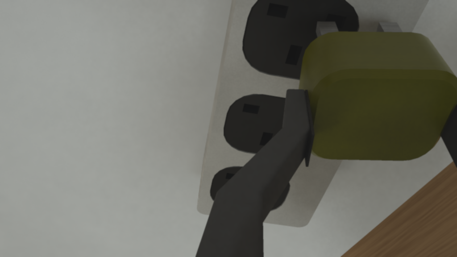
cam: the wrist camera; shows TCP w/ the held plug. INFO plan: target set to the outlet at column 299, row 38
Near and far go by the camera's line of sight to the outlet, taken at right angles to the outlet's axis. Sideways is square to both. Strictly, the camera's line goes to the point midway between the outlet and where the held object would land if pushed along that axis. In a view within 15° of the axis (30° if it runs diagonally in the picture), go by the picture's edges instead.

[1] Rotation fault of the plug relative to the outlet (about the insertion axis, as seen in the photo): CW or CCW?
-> CCW
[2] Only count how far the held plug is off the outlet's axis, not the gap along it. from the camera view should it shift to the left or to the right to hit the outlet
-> to the left
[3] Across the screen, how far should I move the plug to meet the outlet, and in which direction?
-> 17 mm to the left
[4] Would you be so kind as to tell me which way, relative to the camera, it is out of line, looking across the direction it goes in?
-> Away from the camera
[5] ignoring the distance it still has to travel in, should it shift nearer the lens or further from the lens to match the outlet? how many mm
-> nearer the lens, 9 mm
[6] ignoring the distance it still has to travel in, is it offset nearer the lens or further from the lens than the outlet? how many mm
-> further from the lens, 9 mm
